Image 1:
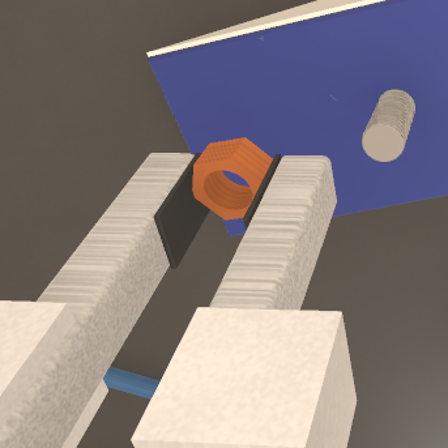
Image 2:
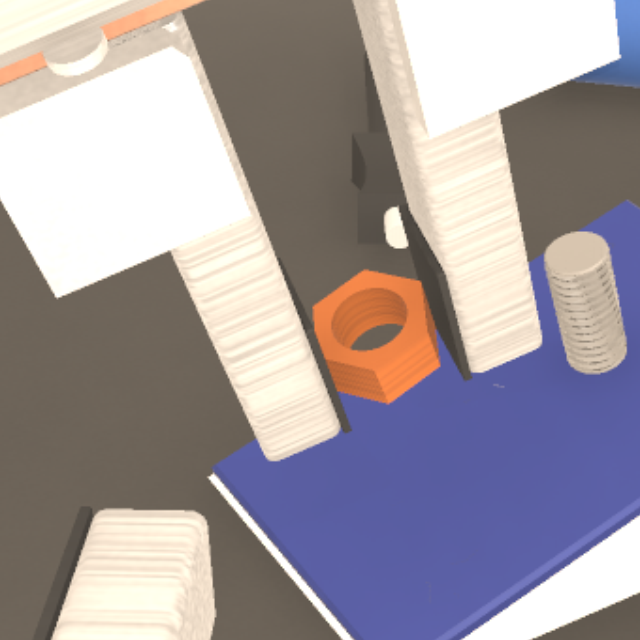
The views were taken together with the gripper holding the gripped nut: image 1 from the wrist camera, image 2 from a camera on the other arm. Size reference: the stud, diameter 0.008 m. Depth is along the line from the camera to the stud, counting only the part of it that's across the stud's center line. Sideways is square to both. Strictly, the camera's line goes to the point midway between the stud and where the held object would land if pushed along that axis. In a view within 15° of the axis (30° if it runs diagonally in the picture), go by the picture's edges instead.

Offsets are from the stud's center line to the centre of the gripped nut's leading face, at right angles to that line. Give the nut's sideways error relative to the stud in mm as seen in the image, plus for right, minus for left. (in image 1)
-19.9 mm

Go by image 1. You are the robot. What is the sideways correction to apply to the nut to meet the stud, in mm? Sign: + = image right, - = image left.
+19.9 mm

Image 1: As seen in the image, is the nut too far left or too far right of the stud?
Too far left

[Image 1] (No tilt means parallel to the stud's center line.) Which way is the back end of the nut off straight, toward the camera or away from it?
Away from the camera, by 8.5°.

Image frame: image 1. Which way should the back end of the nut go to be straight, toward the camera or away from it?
Toward the camera, by 8.5°.

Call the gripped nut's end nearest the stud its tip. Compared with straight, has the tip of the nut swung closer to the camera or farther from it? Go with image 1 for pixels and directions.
closer

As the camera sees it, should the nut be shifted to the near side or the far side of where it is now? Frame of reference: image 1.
the near side
